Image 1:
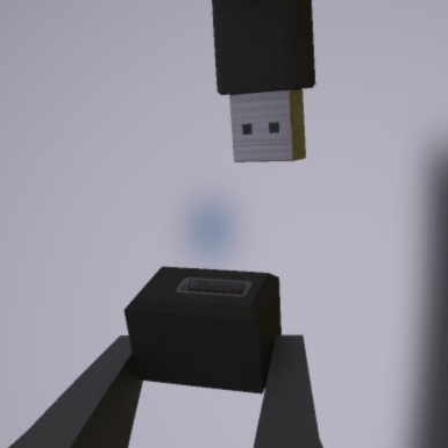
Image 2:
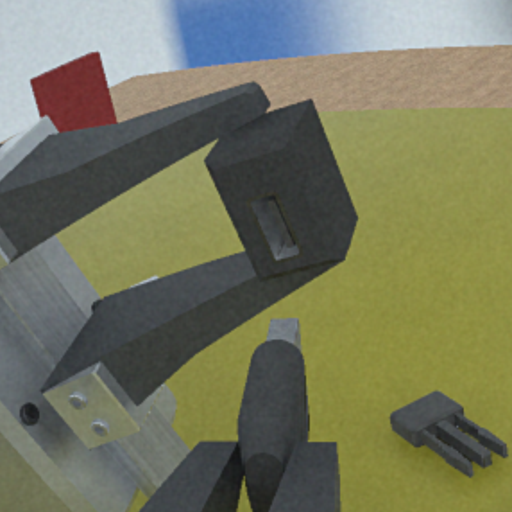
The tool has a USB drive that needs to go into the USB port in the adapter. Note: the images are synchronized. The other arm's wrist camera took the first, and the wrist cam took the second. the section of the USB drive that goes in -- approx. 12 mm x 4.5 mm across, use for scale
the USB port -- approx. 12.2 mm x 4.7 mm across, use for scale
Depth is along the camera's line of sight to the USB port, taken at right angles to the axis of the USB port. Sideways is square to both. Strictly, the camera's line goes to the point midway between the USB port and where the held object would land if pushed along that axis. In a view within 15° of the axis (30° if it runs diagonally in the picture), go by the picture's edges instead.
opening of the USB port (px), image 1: x=213, y=286
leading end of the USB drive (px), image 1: x=269, y=160
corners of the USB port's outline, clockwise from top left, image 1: x=187, y=279, x=248, y=283, x=241, y=295, x=178, y=290
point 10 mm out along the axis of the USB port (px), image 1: x=209, y=237
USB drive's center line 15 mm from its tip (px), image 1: x=264, y=73
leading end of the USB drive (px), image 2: x=287, y=351
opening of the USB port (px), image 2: x=275, y=227
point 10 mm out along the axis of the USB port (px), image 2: x=261, y=257
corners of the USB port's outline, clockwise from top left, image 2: x=249, y=201, x=274, y=194, x=300, y=253, x=276, y=260
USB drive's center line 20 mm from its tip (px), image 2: x=276, y=421
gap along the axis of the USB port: 23.5 mm
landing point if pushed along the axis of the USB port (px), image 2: x=315, y=273
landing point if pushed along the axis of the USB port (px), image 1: x=273, y=282

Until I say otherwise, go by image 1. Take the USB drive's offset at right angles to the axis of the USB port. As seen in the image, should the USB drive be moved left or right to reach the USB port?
Left

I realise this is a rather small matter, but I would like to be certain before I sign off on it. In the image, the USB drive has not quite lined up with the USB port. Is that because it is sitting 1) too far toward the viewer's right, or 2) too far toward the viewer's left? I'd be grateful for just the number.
1

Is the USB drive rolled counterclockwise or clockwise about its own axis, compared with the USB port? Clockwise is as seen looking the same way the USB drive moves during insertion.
clockwise

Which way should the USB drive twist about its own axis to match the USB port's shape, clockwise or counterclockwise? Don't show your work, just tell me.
counterclockwise

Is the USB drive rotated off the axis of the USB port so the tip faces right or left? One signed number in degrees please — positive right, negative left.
1

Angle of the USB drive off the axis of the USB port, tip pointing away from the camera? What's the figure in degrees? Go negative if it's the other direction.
-10

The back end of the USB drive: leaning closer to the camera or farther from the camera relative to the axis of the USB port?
farther

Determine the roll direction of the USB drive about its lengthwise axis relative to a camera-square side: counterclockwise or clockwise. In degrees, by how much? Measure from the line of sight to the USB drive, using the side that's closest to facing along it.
32 degrees clockwise

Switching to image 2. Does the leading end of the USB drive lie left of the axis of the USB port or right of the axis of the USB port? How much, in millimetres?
9.6 mm right

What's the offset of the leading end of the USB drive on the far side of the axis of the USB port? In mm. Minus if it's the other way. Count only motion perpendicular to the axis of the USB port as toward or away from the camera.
5.8

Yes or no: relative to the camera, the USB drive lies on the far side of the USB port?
Yes

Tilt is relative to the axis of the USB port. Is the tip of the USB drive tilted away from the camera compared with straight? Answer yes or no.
yes

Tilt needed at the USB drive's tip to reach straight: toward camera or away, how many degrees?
Toward, 10°
